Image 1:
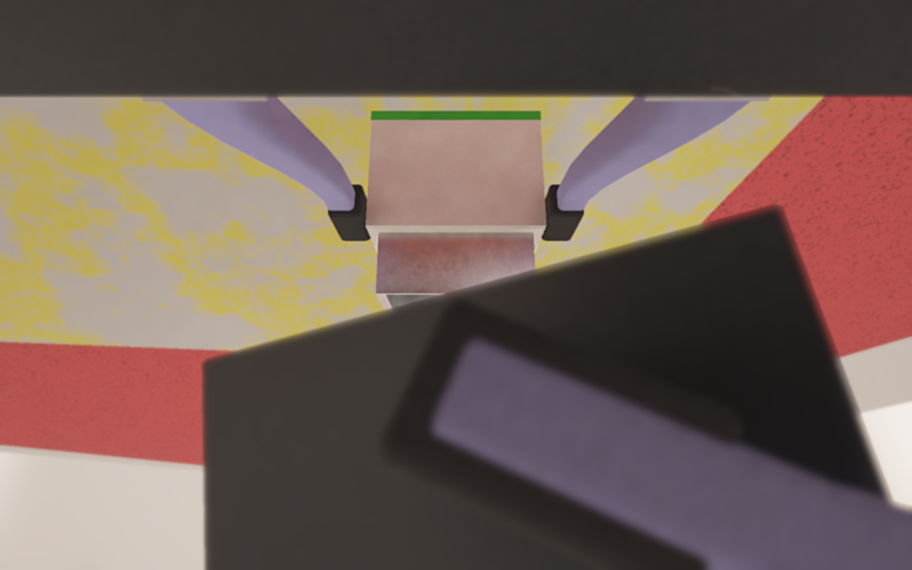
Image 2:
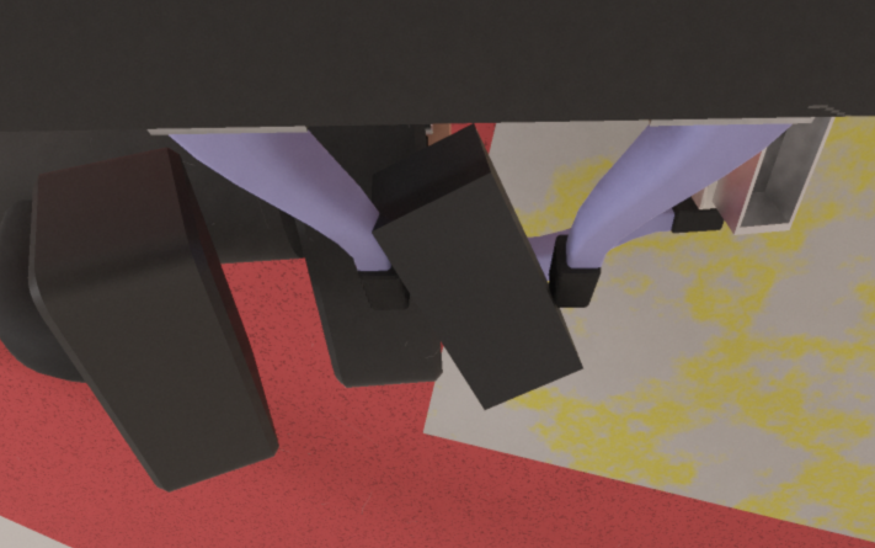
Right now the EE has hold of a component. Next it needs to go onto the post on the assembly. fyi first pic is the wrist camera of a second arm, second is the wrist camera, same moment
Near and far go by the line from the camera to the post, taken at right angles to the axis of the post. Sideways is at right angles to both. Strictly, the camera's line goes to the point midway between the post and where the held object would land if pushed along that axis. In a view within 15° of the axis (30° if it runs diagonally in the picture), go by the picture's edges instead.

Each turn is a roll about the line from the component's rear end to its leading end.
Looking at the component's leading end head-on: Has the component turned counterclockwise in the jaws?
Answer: no

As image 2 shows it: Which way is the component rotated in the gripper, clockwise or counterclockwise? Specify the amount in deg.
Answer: counterclockwise, 24°
